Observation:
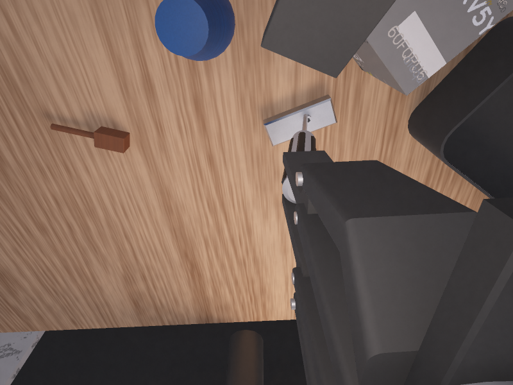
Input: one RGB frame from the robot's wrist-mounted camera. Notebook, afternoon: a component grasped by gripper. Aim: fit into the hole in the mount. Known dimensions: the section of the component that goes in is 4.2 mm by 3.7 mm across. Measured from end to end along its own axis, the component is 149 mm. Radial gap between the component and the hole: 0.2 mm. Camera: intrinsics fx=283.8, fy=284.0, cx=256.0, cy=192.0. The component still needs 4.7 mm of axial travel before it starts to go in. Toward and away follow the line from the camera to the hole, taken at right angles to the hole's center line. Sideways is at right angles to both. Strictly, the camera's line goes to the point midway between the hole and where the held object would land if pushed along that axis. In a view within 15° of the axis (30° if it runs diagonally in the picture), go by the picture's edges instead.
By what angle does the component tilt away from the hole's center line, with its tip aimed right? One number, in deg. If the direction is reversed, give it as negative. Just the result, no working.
7
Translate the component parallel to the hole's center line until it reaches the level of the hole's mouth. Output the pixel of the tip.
(304,114)
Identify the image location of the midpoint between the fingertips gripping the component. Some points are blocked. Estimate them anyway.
(302,177)
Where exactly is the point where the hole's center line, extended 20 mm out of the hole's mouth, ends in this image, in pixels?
(311,127)
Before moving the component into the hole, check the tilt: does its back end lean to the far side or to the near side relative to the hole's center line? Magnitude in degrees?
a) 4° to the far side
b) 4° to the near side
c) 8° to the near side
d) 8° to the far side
c
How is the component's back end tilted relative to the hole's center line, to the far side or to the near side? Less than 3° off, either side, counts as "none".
near side
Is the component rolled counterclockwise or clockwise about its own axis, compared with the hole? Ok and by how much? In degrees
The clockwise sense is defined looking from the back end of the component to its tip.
Unclear from this view: probably between 64° clockwise and 7° clockwise. I'd look again from closer, or from another side.
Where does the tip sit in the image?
(305,115)
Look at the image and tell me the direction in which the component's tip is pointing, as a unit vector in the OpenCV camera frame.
[0.17, -0.49, 0.86]
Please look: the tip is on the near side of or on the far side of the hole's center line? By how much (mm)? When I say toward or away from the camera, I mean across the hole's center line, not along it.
7 mm to the near side
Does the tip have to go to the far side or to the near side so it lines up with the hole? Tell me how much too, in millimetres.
7 mm to the far side
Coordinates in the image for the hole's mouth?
(308,120)
